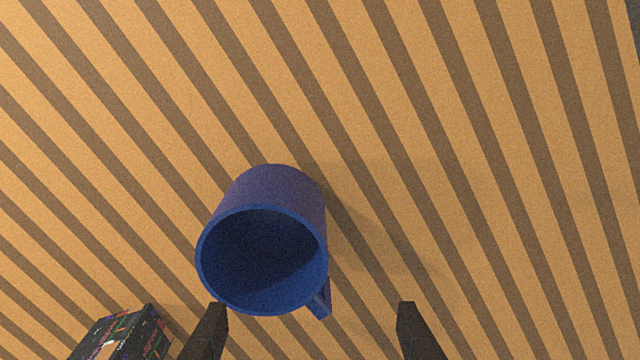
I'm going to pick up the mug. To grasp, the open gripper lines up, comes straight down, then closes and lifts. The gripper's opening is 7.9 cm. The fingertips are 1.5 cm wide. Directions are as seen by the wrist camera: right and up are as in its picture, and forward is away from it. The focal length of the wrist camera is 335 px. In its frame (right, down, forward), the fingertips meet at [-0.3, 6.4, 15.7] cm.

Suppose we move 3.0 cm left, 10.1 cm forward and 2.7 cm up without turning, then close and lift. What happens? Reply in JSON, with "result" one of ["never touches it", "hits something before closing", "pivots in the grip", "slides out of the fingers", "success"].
{"result": "hits something before closing"}

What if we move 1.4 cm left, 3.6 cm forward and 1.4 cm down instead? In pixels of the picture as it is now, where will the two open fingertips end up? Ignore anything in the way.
[220, 315] and [358, 315]

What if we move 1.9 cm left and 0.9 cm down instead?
[187, 334] and [356, 333]
